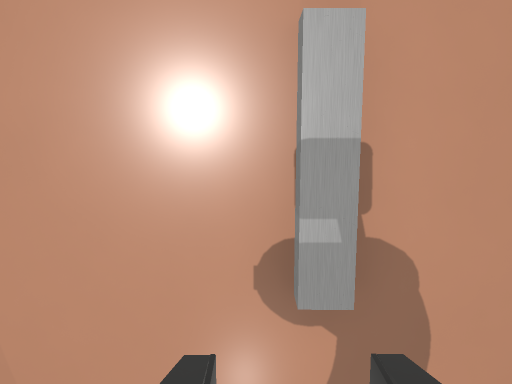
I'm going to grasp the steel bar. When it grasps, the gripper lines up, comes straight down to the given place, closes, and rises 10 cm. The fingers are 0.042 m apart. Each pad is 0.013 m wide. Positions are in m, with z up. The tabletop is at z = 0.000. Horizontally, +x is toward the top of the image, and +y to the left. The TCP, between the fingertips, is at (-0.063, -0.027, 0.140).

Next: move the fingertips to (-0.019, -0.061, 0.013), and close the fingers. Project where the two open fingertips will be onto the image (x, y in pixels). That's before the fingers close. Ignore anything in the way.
(292, 175) and (362, 175)

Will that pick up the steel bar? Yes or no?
Yes

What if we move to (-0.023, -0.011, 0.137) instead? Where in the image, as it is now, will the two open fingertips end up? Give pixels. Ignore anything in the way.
(154, 232) and (310, 231)

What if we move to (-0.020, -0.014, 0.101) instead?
(188, 200) and (304, 199)

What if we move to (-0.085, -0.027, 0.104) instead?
(227, 369) and (337, 368)

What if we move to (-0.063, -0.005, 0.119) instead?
(155, 334) and (281, 333)
